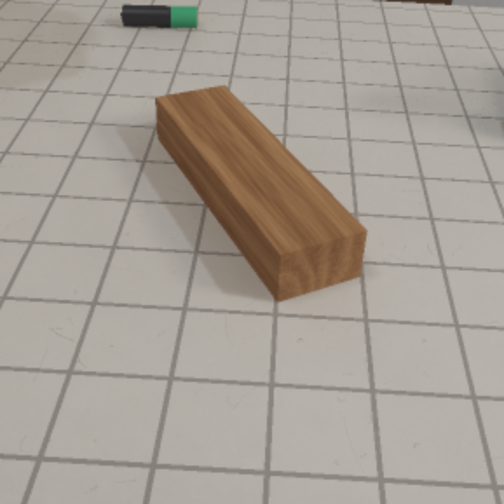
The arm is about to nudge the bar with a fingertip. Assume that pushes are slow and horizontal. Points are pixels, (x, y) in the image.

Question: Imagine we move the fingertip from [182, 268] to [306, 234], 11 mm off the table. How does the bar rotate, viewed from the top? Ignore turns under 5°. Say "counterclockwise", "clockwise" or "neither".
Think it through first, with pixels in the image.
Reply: In the image, it goes mostly right.
The center of mass is at [247, 177].
The push's line passes below the center of mass.
Pushing right, below the center of mass, turns it counterclockwise.
Answer: counterclockwise
